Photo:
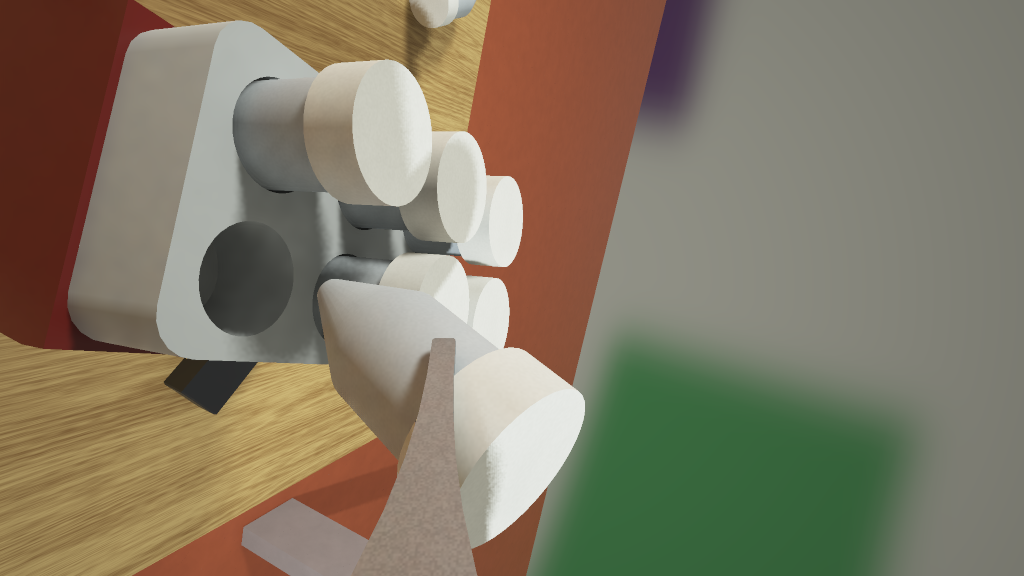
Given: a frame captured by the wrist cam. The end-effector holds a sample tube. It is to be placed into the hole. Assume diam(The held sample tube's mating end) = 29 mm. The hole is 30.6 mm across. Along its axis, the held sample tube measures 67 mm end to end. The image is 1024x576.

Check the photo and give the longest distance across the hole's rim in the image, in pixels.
116
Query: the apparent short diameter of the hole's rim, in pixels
94
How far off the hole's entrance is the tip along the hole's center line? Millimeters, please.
25.8 mm
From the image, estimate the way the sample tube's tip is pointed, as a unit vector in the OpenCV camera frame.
[-0.69, -0.47, 0.54]
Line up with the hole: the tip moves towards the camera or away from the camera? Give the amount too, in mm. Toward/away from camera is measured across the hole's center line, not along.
0.4 mm towards
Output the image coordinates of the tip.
(330, 291)
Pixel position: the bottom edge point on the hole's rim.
(243, 336)
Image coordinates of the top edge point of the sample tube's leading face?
(336, 278)
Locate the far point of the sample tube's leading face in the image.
(342, 294)
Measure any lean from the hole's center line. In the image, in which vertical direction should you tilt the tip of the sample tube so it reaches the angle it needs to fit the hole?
Down
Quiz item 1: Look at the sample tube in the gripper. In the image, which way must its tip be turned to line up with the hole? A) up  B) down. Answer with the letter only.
B
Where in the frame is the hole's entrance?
(250, 279)
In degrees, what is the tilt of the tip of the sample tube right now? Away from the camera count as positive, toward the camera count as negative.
+14°
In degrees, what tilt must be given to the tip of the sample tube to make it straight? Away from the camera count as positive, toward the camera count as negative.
-14°
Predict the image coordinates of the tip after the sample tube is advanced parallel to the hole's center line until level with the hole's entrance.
(251, 282)
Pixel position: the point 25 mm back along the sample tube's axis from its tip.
(388, 345)
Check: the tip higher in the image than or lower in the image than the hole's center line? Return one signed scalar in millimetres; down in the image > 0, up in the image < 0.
0.9
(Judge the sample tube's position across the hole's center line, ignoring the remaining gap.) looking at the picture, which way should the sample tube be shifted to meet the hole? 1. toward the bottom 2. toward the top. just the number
2
